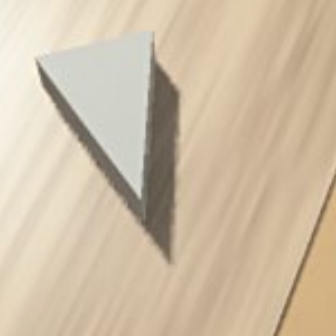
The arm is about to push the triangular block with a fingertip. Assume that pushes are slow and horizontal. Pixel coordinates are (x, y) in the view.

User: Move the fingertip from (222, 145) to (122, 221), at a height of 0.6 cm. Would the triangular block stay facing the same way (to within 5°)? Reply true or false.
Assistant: false
